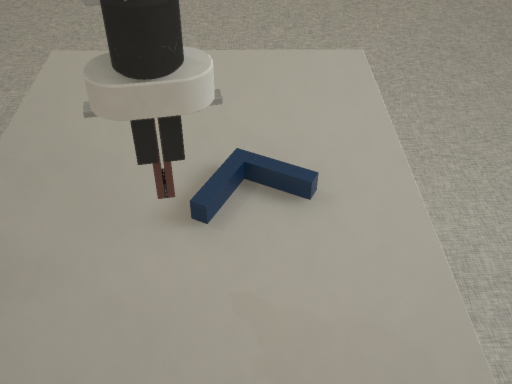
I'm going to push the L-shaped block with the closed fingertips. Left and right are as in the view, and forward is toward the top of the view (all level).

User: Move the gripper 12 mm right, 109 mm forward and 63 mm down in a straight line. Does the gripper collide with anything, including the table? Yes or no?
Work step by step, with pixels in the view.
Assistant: Path of the gripper's tip: (165, 190) to (196, 169)
Height above the table: 91 mm to 28 mm
Nothing is in the way.
Answer: No
